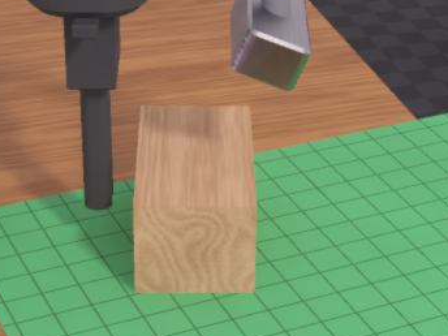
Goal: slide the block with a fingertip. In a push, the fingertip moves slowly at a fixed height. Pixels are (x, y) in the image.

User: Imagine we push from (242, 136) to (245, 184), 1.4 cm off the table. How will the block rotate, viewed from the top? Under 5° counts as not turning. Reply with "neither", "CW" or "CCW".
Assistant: CW
